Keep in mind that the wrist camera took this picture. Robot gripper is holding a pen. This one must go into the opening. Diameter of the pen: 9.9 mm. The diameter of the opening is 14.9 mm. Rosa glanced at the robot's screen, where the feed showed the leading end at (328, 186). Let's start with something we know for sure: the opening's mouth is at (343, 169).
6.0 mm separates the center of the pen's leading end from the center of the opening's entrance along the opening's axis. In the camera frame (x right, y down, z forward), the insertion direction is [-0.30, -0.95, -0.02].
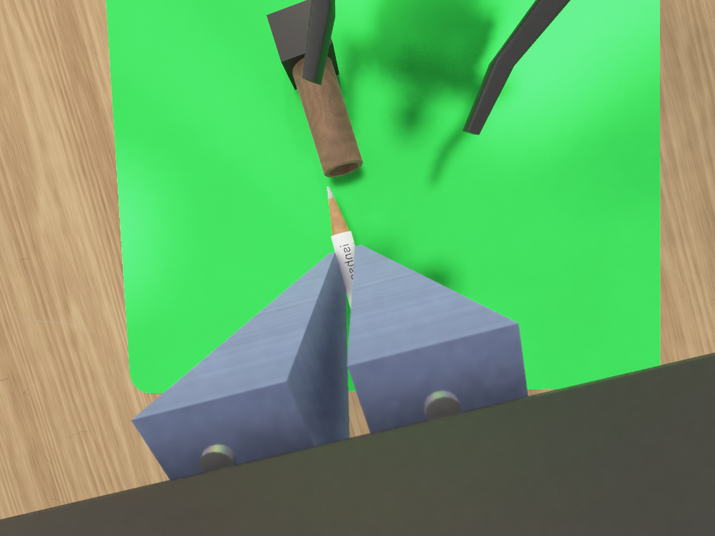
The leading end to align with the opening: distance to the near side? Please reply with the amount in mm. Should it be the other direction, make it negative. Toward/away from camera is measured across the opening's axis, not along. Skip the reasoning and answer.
-2.1

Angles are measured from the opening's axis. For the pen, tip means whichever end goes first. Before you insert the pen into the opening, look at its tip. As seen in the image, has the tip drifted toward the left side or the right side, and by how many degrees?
The right side, 2.1 degrees

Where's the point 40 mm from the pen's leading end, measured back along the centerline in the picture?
(350, 268)

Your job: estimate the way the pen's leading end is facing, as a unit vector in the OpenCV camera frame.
[-0.26, -0.96, -0.02]

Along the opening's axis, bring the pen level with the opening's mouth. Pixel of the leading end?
(324, 174)

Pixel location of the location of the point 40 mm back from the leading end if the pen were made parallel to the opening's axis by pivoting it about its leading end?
(353, 267)
